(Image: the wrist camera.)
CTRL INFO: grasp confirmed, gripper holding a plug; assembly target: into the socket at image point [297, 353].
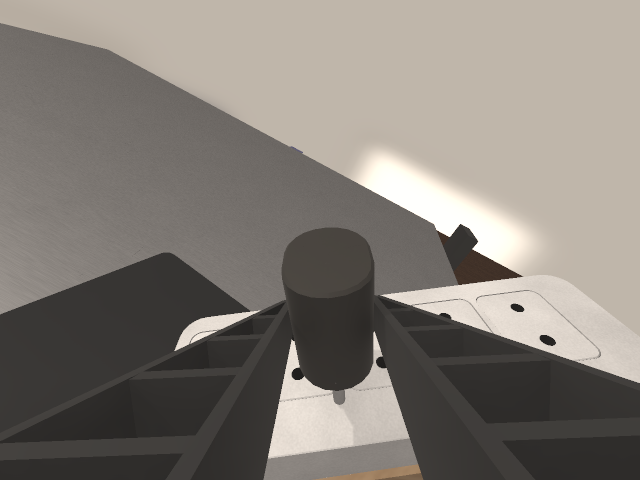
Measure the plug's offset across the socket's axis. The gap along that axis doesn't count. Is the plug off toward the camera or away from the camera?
toward the camera

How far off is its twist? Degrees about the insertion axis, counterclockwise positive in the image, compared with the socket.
-5

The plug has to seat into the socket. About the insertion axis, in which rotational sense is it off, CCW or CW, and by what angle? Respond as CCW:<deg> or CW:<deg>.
CW:5

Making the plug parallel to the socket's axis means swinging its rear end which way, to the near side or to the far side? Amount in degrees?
0°

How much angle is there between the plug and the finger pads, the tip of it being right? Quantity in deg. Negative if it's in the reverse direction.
1

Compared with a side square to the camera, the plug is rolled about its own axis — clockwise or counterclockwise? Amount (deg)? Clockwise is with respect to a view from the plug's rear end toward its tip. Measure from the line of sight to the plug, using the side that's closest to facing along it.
clockwise, 1°
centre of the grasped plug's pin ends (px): [337, 375]
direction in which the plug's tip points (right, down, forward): [0.09, 0.85, 0.52]
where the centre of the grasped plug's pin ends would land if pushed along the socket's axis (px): [338, 377]
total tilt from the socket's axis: 0°
